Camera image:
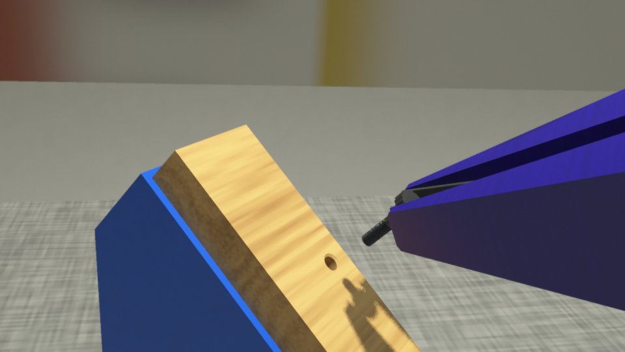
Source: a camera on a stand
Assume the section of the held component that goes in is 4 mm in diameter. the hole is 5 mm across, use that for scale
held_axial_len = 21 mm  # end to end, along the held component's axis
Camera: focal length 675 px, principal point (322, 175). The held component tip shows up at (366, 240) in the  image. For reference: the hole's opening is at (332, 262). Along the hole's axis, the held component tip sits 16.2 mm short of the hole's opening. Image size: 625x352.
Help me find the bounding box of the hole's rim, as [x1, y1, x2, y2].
[325, 255, 338, 269]

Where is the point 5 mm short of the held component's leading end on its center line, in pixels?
(377, 232)

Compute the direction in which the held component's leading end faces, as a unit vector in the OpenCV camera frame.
[-0.61, 0.56, 0.56]

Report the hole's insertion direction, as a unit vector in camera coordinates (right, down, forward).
[-0.61, 0.56, 0.56]

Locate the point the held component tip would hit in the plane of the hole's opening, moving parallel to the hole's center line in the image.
(332, 266)

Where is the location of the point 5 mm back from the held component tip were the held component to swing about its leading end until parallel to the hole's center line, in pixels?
(377, 232)
